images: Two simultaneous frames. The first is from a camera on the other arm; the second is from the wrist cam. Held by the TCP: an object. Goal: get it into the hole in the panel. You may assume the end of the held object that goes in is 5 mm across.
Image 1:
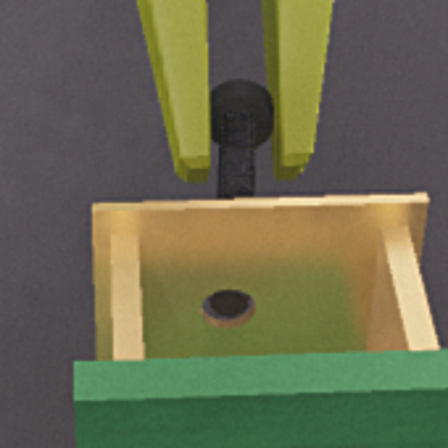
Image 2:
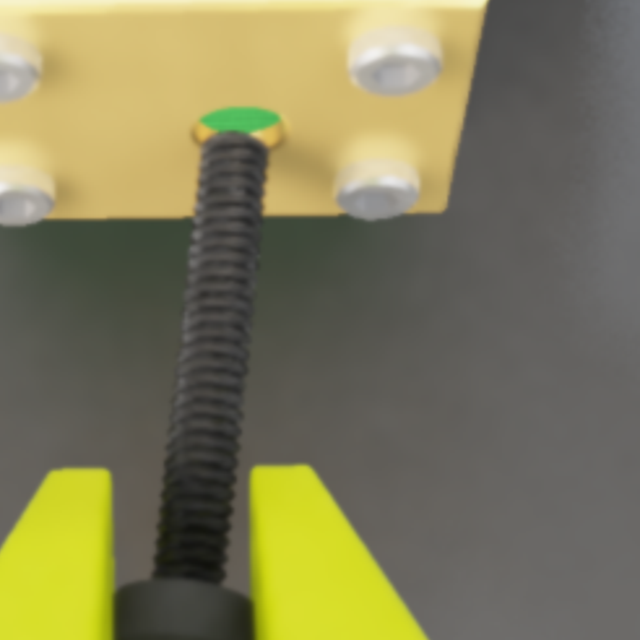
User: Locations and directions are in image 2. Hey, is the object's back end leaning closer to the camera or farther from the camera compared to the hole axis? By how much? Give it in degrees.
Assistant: 1° closer

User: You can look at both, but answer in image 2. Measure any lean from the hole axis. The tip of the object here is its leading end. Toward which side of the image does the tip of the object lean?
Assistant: Right

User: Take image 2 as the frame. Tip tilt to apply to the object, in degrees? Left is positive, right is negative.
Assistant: +7°

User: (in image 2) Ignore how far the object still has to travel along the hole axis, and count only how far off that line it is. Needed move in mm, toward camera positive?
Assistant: 1 mm
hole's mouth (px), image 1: (227,298)
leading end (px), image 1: (229,303)
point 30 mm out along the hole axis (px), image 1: (209,138)
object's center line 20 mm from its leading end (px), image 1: (235,192)
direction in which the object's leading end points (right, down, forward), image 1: [-0.07, 0.61, -0.79]
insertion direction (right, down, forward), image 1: [0.05, 0.60, -0.80]
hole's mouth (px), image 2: (240,132)
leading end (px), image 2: (235,146)
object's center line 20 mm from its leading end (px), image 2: (207,407)
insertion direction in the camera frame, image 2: [-0.02, -0.94, 0.34]
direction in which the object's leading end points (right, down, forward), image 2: [0.10, -0.93, 0.35]
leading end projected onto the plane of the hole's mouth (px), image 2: (235,141)
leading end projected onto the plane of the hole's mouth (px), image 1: (229,306)

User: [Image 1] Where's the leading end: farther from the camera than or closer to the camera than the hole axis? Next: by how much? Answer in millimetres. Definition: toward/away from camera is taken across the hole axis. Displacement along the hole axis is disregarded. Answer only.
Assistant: 1 mm farther

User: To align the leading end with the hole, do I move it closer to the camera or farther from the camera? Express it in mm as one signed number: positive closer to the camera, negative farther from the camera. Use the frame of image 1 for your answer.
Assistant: 1
